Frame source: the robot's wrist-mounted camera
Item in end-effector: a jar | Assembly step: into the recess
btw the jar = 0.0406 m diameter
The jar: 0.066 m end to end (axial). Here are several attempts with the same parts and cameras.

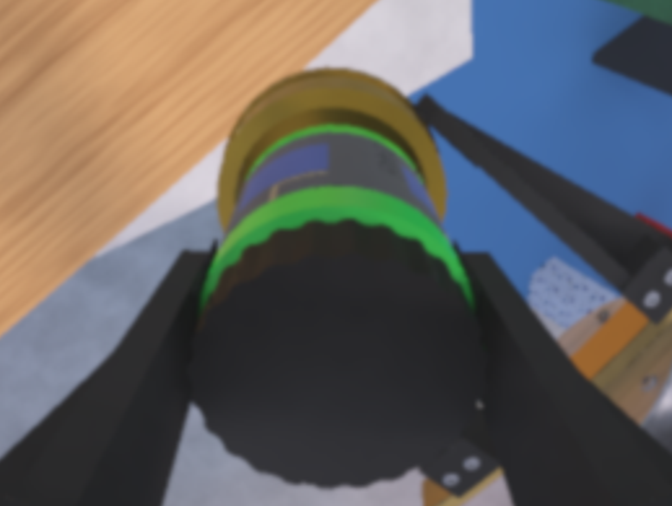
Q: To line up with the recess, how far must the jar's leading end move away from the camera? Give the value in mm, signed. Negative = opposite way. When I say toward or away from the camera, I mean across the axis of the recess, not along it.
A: +1.9
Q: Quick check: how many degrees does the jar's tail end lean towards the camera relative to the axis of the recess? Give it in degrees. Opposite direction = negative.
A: 0
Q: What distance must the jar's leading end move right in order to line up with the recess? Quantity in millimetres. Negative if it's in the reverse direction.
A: -0.3

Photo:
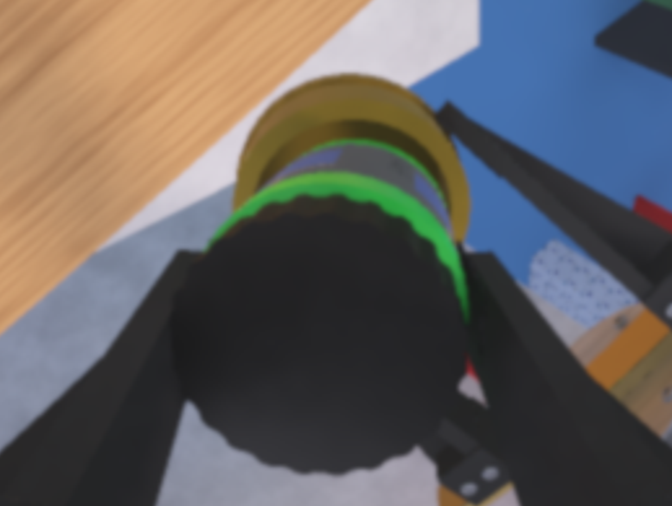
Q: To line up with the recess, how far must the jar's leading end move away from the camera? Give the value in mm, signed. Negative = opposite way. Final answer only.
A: -0.4
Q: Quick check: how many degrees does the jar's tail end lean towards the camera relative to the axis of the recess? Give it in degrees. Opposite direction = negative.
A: +10
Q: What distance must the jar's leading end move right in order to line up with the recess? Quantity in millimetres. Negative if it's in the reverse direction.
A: -0.4

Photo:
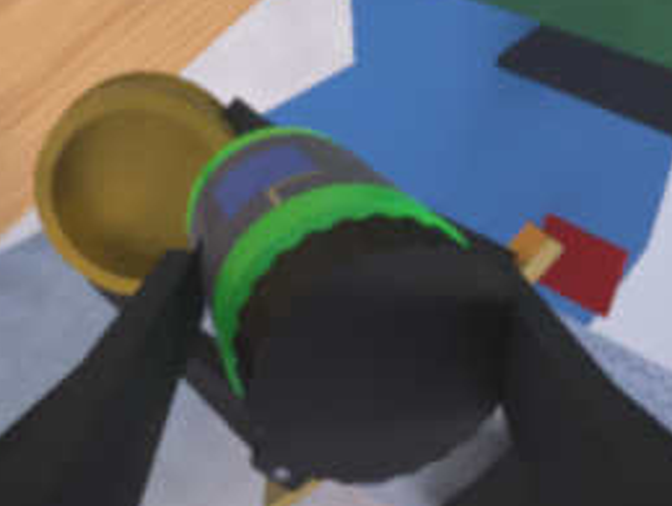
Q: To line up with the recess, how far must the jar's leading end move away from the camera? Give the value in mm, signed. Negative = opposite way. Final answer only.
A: +9.0
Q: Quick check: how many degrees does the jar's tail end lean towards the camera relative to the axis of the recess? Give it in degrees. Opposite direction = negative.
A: +2
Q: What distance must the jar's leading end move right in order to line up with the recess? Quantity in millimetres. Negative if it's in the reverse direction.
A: -32.8

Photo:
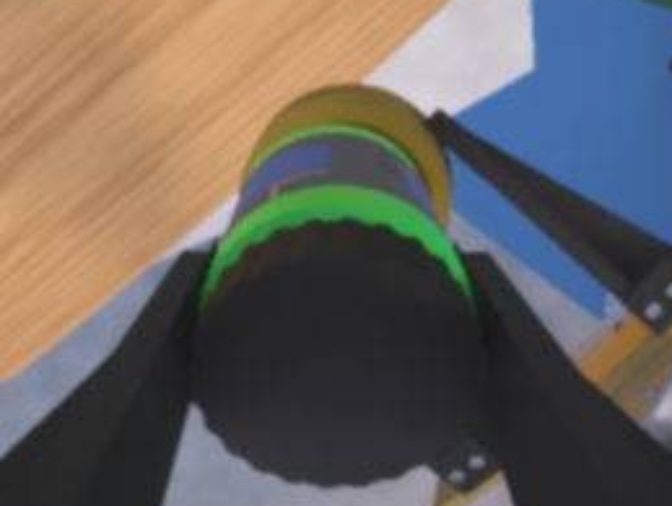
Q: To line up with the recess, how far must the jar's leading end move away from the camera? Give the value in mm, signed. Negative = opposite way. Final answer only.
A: +7.3
